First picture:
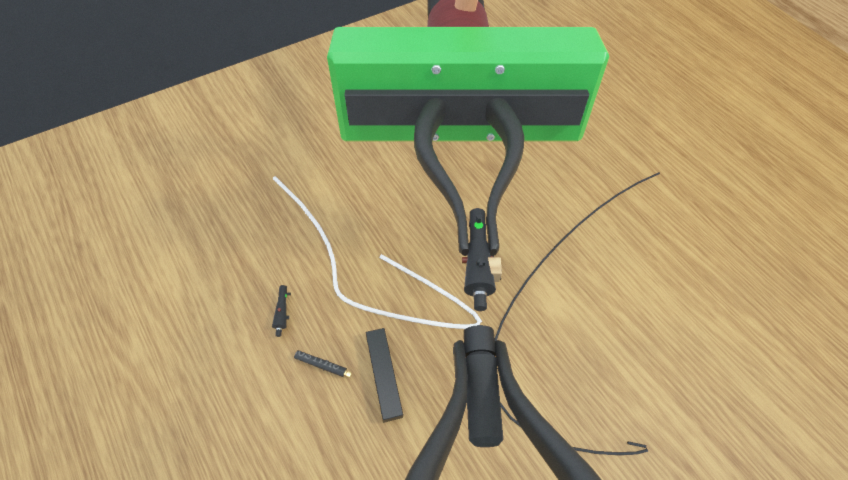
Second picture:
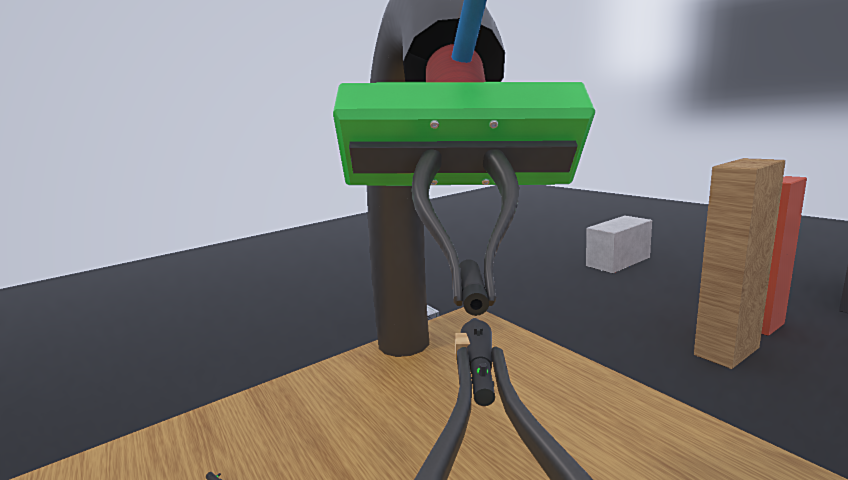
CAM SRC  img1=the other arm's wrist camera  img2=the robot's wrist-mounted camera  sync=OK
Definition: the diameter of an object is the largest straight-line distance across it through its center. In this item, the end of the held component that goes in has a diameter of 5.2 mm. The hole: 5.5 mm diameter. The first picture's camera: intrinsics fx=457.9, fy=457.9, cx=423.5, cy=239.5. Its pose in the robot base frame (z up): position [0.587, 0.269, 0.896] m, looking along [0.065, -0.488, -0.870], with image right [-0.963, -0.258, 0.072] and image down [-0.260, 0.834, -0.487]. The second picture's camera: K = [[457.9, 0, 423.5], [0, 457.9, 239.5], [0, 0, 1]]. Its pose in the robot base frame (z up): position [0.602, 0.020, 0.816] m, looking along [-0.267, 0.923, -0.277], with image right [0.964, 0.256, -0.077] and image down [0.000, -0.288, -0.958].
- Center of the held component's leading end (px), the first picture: (480, 308)
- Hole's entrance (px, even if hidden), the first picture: (478, 331)
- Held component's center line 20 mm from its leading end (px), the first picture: (479, 265)
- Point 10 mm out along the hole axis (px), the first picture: (476, 307)
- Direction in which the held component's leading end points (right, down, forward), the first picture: [-0.04, 0.83, -0.55]
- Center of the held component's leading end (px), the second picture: (474, 323)
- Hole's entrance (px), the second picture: (476, 304)
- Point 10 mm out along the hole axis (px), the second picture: (478, 315)
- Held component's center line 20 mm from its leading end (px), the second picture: (478, 349)
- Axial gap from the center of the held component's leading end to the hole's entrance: 10.8 mm
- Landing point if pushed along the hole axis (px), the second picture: (472, 310)
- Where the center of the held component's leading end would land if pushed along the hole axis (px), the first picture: (482, 334)
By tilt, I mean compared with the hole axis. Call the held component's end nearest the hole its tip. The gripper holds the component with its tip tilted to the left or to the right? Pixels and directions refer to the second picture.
The tip is tilted to the right.
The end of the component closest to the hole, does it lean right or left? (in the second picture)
It leans right.
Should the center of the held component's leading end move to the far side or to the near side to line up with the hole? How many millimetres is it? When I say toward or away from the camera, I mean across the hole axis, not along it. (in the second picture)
2.7 mm to the near side
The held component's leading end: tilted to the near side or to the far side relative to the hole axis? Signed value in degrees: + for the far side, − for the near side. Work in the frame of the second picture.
0.5
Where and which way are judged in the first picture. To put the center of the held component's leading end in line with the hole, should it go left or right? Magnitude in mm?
1.4 mm left
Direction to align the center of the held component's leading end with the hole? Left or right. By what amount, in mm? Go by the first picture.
1.4 mm left
